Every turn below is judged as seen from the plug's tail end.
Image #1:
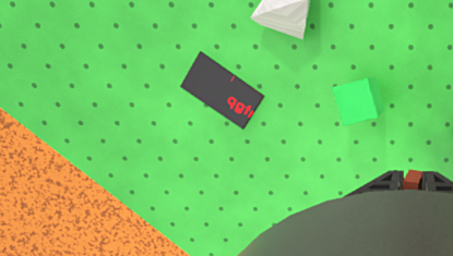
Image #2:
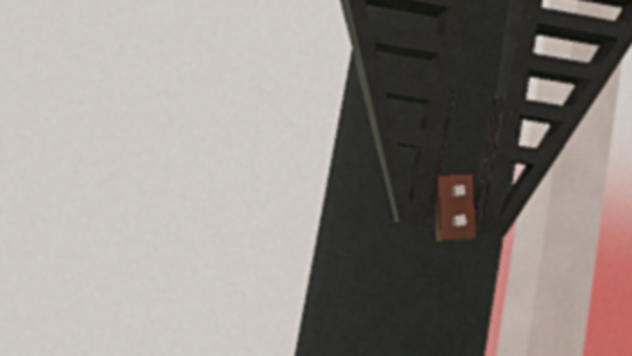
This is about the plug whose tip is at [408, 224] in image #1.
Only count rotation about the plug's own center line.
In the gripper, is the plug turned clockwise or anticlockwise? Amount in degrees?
clockwise, 11°

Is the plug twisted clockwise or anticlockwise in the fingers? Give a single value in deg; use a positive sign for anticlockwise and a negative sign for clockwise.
-11
